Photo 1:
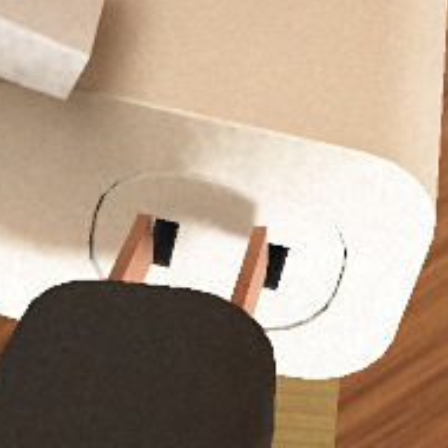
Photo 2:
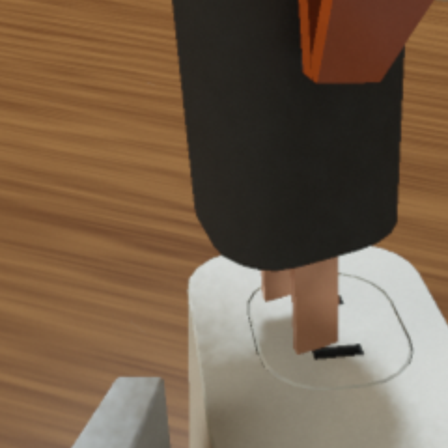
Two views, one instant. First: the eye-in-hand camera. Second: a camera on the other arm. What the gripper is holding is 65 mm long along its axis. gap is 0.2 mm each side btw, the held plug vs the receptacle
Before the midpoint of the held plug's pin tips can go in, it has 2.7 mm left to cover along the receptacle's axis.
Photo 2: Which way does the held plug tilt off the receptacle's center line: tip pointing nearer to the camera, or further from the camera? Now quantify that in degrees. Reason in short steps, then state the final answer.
Tip at (299, 320)
30 mm back along its center line: (293, 141)
If it were straight, that would be at (311, 134)
The difference has a component of 7.0 px nearer to the camera
At about 3.18 px/mm, that's 7.0 / 3.18 = 2.2 mm
Its rear end leans asin(2.2 / 30) = 4° that way, so its tip points further from the camera
So: Further, 4°
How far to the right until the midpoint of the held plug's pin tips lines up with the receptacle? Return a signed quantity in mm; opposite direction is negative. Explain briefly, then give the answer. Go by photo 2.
Tip at (299, 320), receptacle at (328, 325)
Gap along the axis ≈ 2.7 mm
Pushed straight in, it lands at (298, 335)
Its miss has a component of 29.4 px to the left
Scale that way ≈ 6.65 px/mm
Offset = 29.4 / 6.65 = 4.4 mm
So: 4.4
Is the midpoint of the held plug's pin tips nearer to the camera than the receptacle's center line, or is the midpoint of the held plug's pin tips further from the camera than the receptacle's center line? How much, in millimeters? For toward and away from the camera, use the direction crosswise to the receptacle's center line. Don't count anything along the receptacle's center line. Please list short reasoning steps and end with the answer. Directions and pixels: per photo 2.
Photo 2: tip at (299, 320), receptacle at (328, 325)
Photo 1: tip at (204, 240), receptacle at (217, 255)
Let g be the gap along the axis, d the offset away from photo 2's camera, and s the offset to the right in photo 2
s ≈ -4.4 mm
In photo 2 it looks 0.4 mm out along the axis: 0.8 g + 0.6 d + 0.01 s = 0.4
In photo 1 it looks -1.8 mm across the axis (right is positive): 0.97 d - 0.24 s = -1.8
Solving: g = 2.8 mm, d = -2.9 mm
So: Nearer, 2.9 mm
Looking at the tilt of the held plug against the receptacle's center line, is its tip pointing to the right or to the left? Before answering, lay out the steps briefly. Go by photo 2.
Tip at (299, 320)
30 mm back along its center line: (293, 141)
If it were straight, that would be at (311, 134)
The difference has a component of 16.8 px to the left
At about 7.74 px/mm, that's 16.8 / 7.74 = 2.2 mm
Its rear end leans asin(2.2 / 30) = 4° that way, so its tip points to the right
So: Right
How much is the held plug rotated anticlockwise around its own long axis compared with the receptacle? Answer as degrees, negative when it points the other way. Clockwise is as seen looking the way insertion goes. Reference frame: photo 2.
11
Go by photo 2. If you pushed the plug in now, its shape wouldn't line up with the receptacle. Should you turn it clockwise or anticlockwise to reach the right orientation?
Turn it clockwise.
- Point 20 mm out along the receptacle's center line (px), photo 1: (172, 414)
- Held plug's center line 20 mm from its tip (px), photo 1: (146, 390)
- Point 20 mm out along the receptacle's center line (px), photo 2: (338, 211)
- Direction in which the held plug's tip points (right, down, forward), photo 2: [-0.02, 0.84, 0.53]
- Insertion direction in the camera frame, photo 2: [-0.10, 0.88, 0.47]
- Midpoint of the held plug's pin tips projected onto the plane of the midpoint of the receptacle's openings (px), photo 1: (209, 221)
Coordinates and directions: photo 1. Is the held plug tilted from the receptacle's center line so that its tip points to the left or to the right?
Right
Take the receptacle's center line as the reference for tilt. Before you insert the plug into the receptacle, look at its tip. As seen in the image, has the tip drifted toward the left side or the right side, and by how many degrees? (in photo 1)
The right side, 3 degrees
